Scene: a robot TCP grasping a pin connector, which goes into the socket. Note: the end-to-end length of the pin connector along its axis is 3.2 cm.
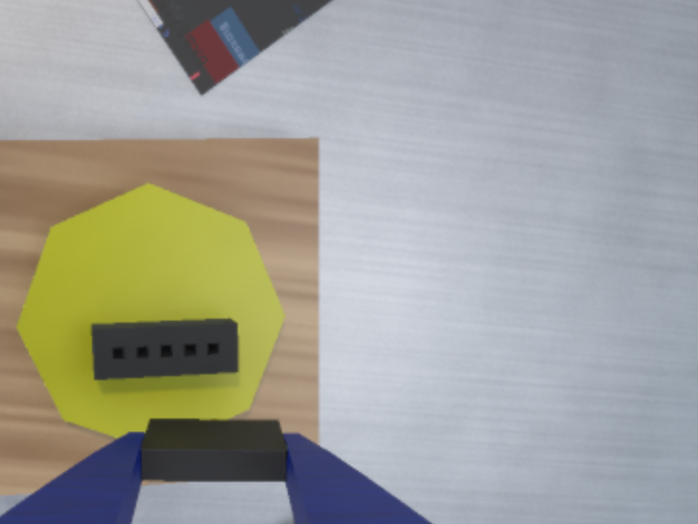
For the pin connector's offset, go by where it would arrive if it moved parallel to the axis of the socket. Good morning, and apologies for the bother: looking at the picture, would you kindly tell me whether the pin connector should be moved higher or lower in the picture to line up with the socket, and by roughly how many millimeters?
Higher, by 15.2 mm
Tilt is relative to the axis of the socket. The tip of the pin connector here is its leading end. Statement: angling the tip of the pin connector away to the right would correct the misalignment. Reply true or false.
false
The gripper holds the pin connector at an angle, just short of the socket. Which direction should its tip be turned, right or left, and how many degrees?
Left, 8.8 degrees
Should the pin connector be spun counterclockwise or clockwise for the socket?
Counterclockwise
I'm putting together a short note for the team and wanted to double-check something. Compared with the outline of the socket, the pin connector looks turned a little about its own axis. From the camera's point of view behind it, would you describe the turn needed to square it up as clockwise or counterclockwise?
Counterclockwise
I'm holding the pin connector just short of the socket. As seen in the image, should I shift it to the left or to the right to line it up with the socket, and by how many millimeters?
To the left, 9.8 mm
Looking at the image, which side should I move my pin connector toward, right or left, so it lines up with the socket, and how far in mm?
Left, 9.8 mm
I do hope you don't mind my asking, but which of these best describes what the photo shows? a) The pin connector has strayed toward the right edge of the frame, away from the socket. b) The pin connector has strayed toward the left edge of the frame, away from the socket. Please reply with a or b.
a
